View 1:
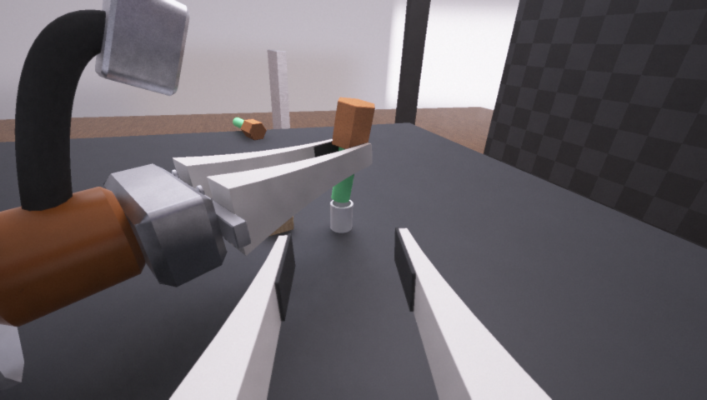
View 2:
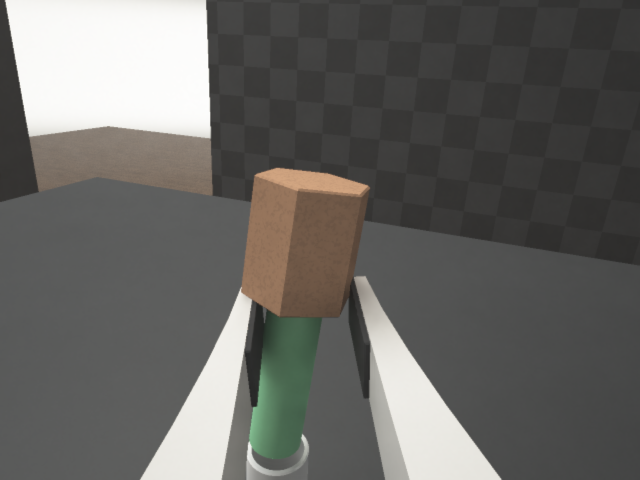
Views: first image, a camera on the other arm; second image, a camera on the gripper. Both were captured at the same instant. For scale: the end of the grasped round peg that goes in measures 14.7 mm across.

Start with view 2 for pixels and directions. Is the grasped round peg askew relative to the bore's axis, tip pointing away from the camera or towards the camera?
towards

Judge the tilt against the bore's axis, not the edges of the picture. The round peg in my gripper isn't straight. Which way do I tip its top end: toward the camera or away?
Toward the camera.

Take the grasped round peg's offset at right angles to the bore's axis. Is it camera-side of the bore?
Yes.

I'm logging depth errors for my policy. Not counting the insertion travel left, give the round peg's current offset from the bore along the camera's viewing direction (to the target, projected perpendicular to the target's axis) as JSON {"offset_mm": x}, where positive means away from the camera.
{"offset_mm": -0.6}

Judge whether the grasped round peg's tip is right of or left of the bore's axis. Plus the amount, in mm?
left, 0.9 mm

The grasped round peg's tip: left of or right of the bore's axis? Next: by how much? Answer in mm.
left, 0.9 mm
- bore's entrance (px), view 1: (341, 202)
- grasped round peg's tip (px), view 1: (340, 198)
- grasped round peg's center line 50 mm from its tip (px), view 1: (350, 137)
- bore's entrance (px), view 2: (278, 447)
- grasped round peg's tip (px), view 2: (275, 438)
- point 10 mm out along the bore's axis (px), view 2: (278, 420)
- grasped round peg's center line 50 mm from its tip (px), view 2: (300, 277)
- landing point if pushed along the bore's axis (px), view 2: (274, 449)
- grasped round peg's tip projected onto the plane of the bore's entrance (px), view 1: (340, 202)
